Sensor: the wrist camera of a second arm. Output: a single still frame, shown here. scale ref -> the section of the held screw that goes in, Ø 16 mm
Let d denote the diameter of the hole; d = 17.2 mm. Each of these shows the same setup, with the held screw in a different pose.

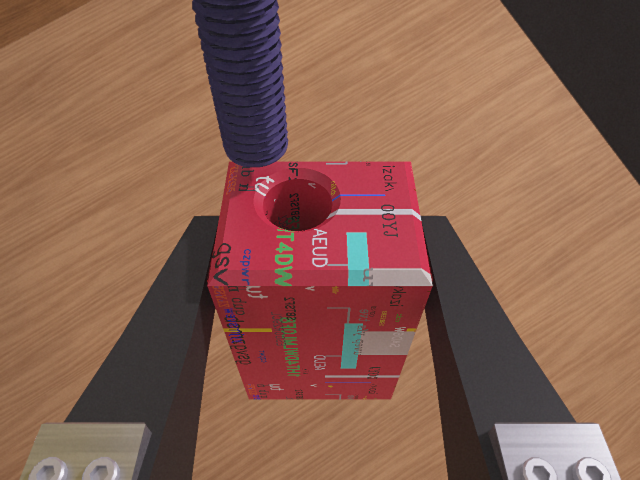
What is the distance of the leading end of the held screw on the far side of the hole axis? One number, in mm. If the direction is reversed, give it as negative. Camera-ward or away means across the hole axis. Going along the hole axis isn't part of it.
11.7

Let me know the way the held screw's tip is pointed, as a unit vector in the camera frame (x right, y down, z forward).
[0.00, 0.59, 0.81]

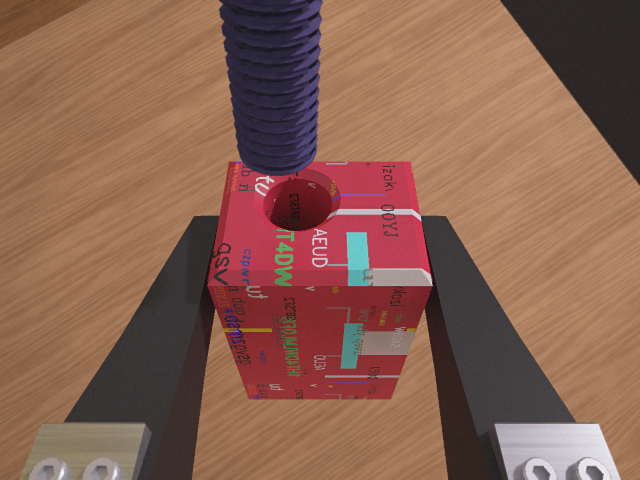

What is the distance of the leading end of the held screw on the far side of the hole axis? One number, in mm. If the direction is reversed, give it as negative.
-6.1

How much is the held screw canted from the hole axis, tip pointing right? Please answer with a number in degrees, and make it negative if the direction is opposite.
-2.0

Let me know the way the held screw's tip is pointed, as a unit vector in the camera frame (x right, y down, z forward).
[-0.03, 0.64, 0.77]

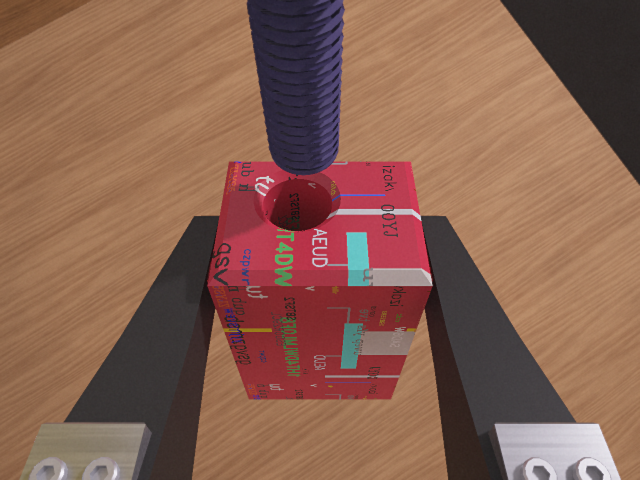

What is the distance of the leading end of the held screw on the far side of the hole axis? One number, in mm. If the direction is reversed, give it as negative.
3.4

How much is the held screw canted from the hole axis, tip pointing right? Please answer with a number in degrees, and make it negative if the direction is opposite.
1.0

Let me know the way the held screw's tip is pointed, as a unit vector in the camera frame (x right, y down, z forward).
[0.01, 0.50, 0.87]

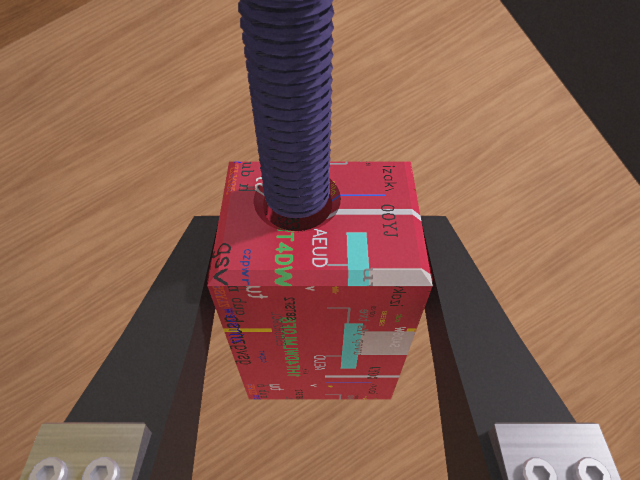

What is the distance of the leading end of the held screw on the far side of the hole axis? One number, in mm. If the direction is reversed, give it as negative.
0.0

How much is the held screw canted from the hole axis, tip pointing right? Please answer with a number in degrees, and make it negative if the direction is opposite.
0.0

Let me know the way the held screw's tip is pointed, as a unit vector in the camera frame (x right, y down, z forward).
[0.00, 0.61, 0.79]

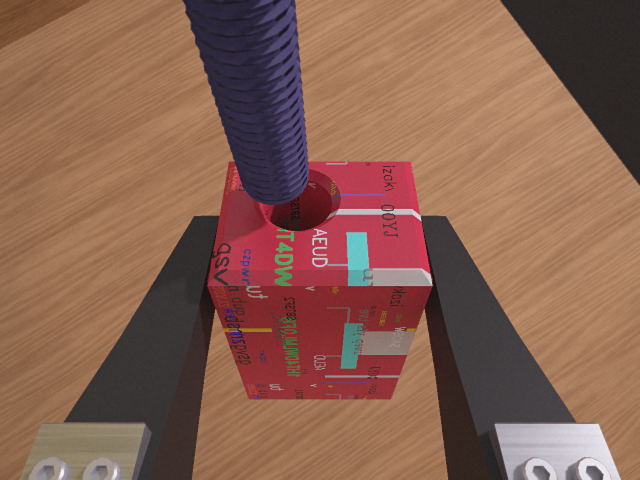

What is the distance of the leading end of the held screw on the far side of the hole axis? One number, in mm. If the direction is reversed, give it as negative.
0.6

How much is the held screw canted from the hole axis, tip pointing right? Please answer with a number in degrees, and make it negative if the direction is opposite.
2.6

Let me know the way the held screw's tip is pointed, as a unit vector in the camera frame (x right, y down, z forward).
[0.02, 0.43, 0.90]
